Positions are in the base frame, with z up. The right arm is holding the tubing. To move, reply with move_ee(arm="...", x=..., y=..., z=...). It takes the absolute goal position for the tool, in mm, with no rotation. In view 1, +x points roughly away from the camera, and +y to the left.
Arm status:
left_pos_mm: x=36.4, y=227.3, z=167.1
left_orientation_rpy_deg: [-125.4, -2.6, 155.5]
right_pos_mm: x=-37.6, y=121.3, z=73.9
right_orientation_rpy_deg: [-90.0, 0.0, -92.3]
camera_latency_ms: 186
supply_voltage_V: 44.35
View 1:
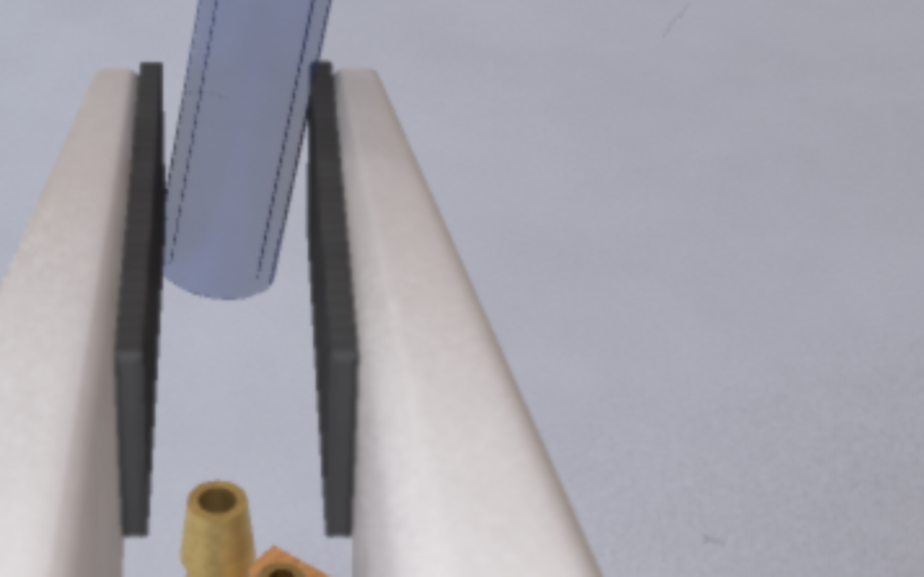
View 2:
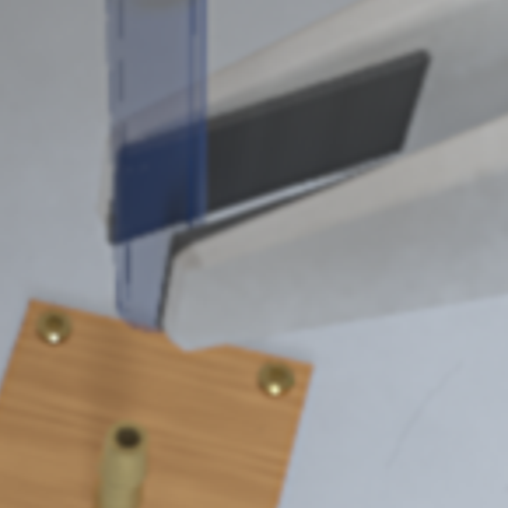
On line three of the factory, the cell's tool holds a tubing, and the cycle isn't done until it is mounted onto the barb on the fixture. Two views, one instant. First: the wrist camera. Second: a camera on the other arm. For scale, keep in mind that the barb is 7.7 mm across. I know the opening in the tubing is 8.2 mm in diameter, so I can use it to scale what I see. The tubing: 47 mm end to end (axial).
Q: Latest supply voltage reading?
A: 44.35 V
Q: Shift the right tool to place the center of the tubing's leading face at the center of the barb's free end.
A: move_ee(arm="right", x=-36.2, y=121.2, z=45.0)
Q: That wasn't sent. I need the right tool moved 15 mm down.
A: move_ee(arm="right", x=-37.6, y=121.3, z=58.9)
